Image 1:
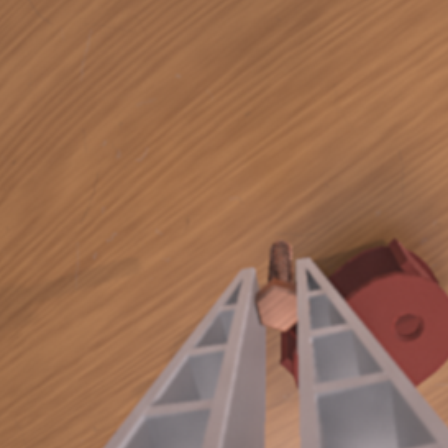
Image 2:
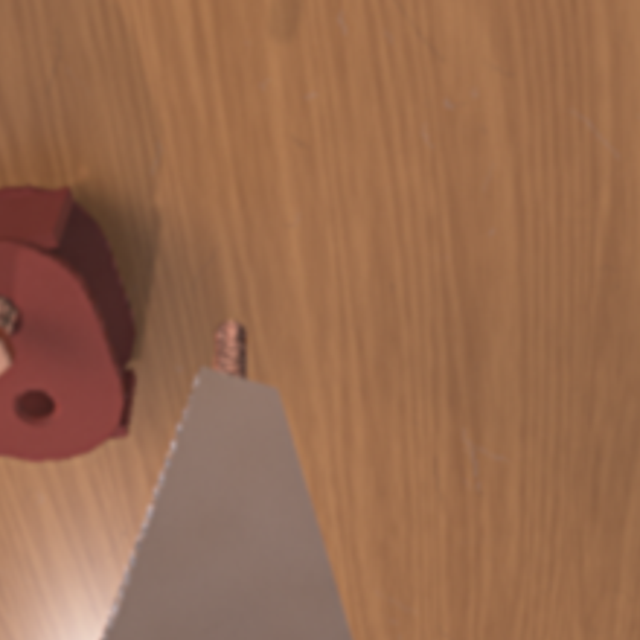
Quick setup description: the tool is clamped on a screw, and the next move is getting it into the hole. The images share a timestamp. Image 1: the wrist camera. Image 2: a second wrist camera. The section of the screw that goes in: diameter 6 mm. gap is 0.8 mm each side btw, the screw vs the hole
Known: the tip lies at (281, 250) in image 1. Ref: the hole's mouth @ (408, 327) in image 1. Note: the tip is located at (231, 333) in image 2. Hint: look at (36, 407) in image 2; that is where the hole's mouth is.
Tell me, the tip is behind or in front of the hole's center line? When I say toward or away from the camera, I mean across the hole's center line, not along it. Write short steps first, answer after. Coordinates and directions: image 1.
Image 1: tip at (281, 250), hole at (408, 327)
Image 2: tip at (231, 333), hole at (36, 407)
Let g be the gap along the axis, d the offset away from image 1's camera, and s the offset to the right in image 1
s ≈ -28.9 mm
In image 1 it looks -31.7 mm out along the axis: 0.49 g + 0.86 d + 0.15 s = -31.7
In image 2 it looks -23.0 mm out along the axis: 0.62 g + 0.07 d + 0.78 s = -23.0
Solving: g = 3.1 mm, d = -33.6 mm
=> in front

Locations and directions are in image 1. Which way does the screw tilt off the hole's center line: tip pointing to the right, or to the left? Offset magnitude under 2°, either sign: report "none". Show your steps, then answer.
Tip at (281, 250)
30 mm back along its center line: (279, 295)
If it were straight, that would be at (279, 295)
The difference has a component of 0.0 px to the left
At about 4.59 px/mm, that's 0.0 / 4.59 = 0.0 mm
Its tail end leans asin(0.0 / 30) = 0° that way
=> none

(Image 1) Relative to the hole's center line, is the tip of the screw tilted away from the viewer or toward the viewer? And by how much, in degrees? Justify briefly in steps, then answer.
If it were straight, the screw would be seen about 19° from end-on
It's seen about 19° from end-on
Its tail end leans 19 - 19 = 0°
=> 0°
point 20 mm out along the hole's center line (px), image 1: (422, 361)
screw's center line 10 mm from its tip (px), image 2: (230, 363)
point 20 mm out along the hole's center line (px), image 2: (18, 470)
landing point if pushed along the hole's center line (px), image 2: (231, 325)
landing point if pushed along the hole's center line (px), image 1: (281, 247)
